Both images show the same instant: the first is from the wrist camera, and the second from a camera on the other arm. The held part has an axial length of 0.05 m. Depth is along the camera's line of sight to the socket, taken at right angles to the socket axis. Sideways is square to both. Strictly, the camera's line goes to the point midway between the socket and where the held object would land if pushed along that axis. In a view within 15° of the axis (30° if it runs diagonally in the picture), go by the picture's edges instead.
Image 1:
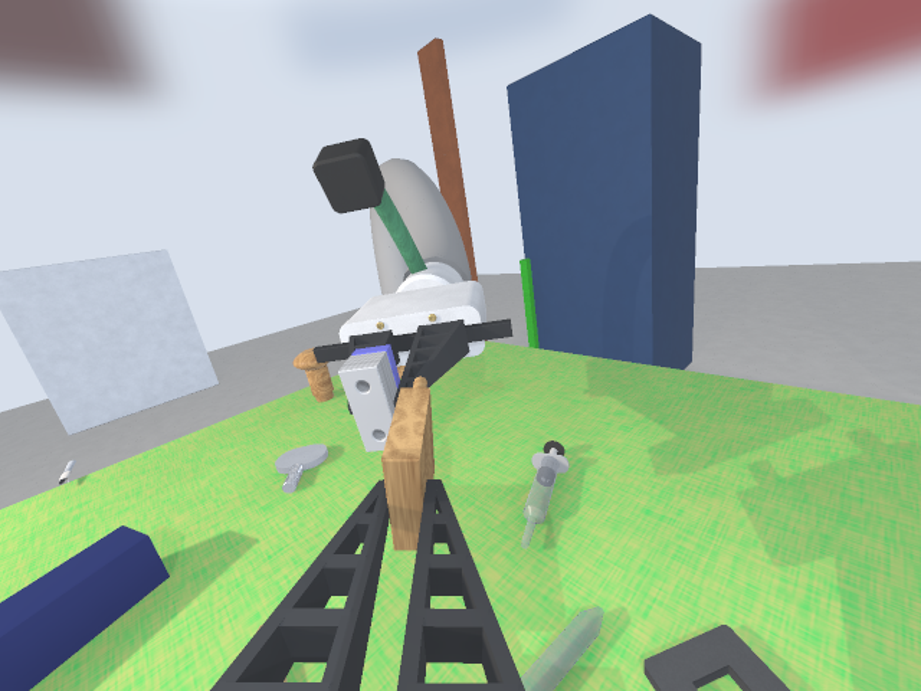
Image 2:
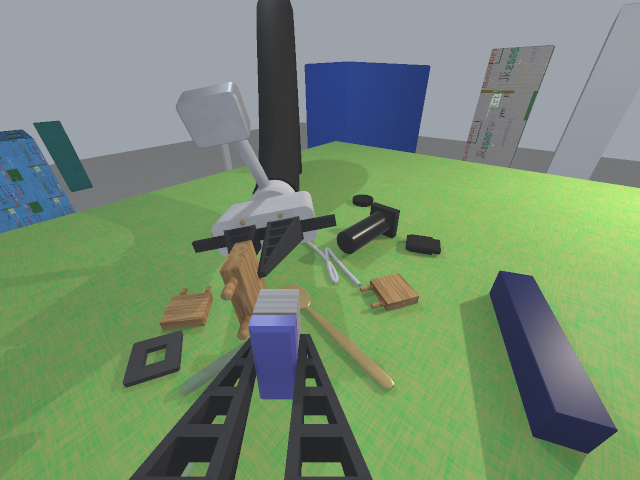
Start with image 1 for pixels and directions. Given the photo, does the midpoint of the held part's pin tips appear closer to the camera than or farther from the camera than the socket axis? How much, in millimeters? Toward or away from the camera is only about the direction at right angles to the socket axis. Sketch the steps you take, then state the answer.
Image 1: leading end at [422, 407], socket at [371, 412]
Image 2: leading end at [234, 317], socket at [283, 324]
Let g be the gap along the axis, d the offset away from image 1's camera, and s the offset to the right in image 1
s ≈ 19.3 mm
In image 1 it looks -10.8 mm out along the axis: 0.63 g + 0.78 d - 0.07 s = -10.8
In image 2 it looks -0.2 mm out along the axis: 0.71 g - 0.5 d - 0.5 s = -0.2
Solving: g = 3.0 mm, d = -14.6 mm
So: Closer, 14.6 mm
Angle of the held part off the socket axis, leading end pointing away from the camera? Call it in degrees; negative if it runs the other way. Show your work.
Leading end at [422, 407]
50 mm back along its center line: [405, 507]
If it were straight, that would be at [392, 502]
The difference has a component of 0.9 px farther from the camera
At about 2.46 px/mm, that's 0.9 / 2.46 = 0.4 mm
Its rear end leans asin(0.4 / 50) = 0° that way
So: 0
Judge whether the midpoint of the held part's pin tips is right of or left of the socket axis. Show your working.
Leading end at [422, 407], socket at [371, 412]
Gap along the axis ≈ 3.0 mm
Pushed straight in, it lands at [423, 403]
Its miss has a component of 45.3 px right
Scale that way ≈ 2.34 px/mm
Offset = 45.3 / 2.34 = 19.4 mm
So: Right
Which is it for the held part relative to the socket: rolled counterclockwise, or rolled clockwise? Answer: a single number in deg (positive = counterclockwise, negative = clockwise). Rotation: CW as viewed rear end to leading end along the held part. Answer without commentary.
-10
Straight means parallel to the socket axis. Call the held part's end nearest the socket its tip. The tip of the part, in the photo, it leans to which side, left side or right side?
left
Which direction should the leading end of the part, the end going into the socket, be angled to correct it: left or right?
right
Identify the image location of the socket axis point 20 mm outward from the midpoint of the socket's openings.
[355, 441]
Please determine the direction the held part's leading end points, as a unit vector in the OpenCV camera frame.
[0.01, -0.45, 0.89]
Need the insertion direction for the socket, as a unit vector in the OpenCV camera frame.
[0.08, -0.41, 0.91]
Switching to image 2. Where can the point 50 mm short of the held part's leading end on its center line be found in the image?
[252, 267]
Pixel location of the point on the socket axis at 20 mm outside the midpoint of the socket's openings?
[287, 297]
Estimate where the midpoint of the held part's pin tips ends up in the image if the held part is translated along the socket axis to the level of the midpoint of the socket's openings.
[232, 322]
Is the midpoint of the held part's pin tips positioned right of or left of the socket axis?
Left
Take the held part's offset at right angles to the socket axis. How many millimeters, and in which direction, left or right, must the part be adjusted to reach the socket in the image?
23.4 mm, right
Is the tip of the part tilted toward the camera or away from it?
toward
